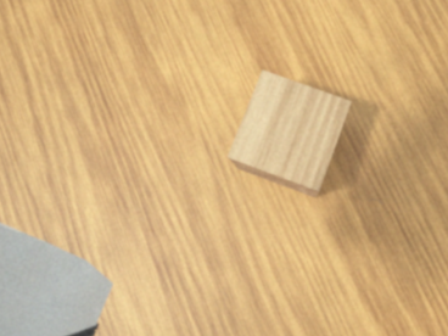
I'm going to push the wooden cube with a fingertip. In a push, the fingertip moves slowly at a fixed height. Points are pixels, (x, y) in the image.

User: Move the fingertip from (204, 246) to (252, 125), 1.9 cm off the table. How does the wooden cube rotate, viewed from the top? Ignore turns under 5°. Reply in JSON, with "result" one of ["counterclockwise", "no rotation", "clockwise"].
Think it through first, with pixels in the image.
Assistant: In the image, it goes mostly up.
The center of mass is at (290, 137).
The push's line passes left of the center of mass.
Pushing up, left of the center of mass, turns it clockwise.
Answer: {"result": "clockwise"}
